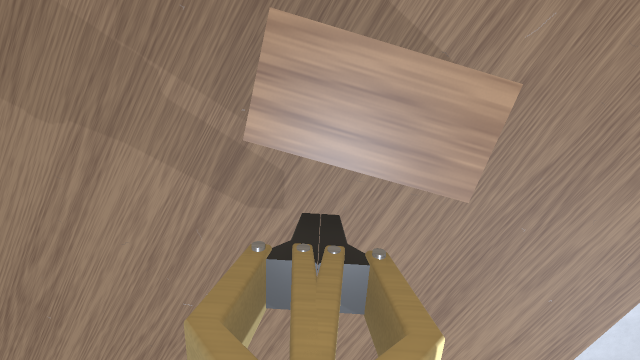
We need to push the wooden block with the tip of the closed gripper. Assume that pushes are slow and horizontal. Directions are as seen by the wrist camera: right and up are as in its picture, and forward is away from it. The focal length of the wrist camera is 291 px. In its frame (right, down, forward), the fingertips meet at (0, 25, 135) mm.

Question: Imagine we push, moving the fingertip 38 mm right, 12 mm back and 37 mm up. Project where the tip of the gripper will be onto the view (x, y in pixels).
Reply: (409, 151)

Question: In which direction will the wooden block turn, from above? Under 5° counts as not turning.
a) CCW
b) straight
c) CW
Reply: a

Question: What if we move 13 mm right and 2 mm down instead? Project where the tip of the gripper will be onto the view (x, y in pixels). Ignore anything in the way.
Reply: (347, 237)
